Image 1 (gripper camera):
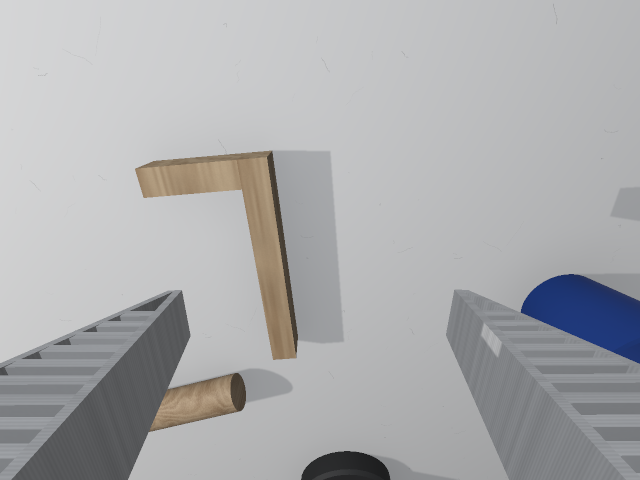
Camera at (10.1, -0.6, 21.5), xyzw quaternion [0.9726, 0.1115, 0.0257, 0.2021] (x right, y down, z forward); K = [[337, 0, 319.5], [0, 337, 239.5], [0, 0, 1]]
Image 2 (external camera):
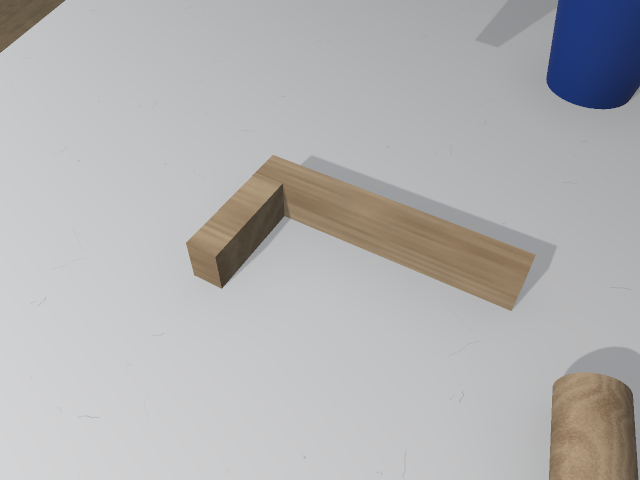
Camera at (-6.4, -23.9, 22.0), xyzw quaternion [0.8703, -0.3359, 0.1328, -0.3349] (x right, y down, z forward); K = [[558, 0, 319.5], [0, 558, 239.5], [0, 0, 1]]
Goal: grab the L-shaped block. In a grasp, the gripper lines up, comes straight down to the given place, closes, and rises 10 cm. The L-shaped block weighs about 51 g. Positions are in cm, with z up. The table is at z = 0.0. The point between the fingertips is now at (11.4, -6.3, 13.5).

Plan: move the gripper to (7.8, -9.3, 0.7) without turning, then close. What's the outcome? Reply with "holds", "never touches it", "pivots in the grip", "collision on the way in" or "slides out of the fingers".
holds

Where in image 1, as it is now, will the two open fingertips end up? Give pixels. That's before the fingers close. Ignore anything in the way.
(197, 224) and (312, 224)

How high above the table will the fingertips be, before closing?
0.7 cm

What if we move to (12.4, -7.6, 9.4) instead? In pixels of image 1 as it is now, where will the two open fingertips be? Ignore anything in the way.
(244, 286) and (425, 286)

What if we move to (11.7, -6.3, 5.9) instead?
(248, 223) and (401, 222)

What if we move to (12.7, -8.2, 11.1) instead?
(240, 323) and (440, 322)
